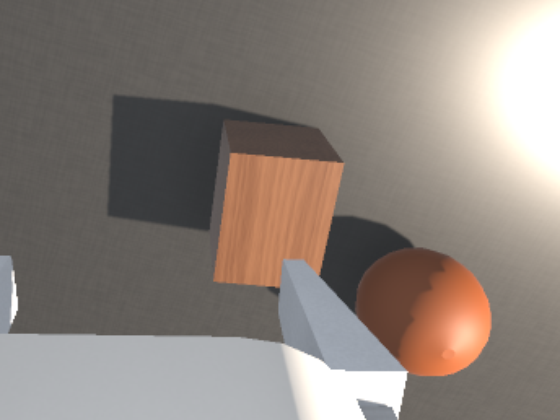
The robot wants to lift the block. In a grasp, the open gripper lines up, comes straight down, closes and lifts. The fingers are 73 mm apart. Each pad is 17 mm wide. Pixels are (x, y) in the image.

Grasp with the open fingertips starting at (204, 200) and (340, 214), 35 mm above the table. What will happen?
It's held firmly, and lifts cleanly.
